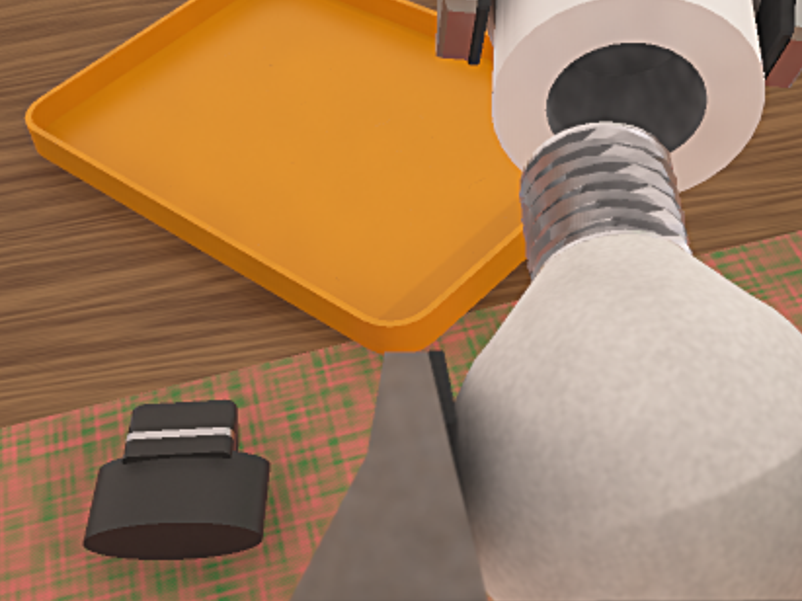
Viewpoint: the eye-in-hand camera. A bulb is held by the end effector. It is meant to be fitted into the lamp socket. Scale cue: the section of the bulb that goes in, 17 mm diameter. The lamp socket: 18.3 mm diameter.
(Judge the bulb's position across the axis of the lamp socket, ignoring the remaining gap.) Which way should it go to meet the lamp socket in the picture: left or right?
Right

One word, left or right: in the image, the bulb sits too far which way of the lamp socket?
left

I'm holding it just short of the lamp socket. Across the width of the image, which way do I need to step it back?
To the right.

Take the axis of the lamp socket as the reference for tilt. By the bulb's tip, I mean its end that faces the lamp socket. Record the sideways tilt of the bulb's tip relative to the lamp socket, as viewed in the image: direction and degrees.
Left, 5.6°

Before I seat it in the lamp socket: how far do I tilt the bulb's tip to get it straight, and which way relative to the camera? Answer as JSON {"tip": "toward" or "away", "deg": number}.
{"tip": "away", "deg": 1.7}
